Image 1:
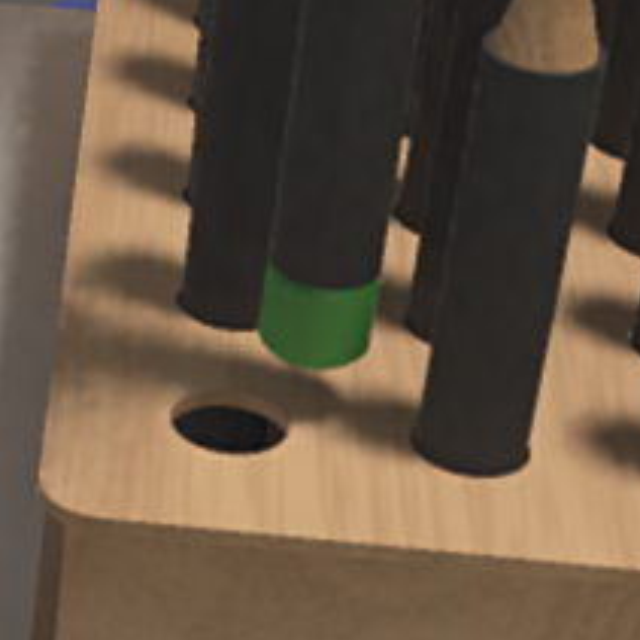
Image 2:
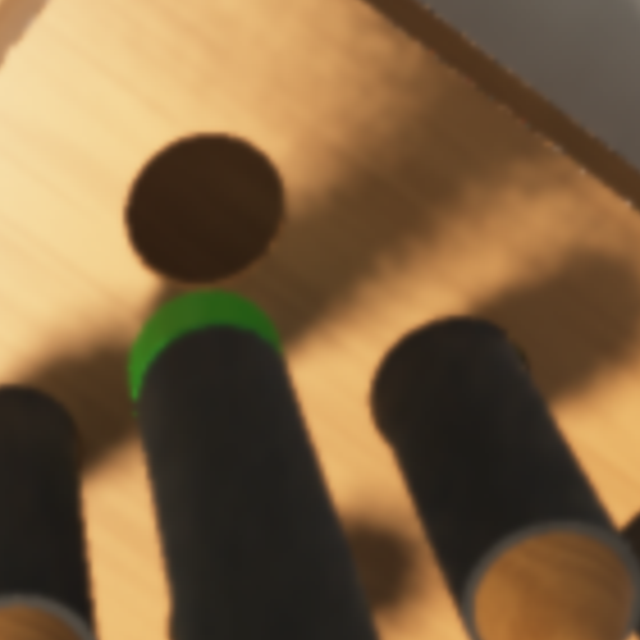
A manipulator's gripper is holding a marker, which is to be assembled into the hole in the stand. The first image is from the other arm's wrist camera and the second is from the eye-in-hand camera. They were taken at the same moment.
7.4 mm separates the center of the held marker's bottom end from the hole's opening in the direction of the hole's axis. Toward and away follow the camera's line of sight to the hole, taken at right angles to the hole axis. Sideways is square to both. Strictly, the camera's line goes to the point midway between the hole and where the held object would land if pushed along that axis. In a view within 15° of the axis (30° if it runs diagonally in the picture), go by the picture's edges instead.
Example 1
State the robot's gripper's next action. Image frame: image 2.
Move the marker 3.3 mm to the right and 10.4 mm toward the viewer. Then slide it straight in.
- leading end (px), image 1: (313, 345)
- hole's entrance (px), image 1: (229, 422)
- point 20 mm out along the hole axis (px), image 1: (249, 269)
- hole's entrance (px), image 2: (204, 212)
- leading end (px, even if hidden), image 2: (204, 359)
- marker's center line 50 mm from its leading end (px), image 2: (259, 576)
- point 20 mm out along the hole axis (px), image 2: (224, 276)
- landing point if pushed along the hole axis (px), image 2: (197, 334)
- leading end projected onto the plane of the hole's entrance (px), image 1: (305, 400)

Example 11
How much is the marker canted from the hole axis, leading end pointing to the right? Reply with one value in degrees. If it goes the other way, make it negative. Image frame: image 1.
0
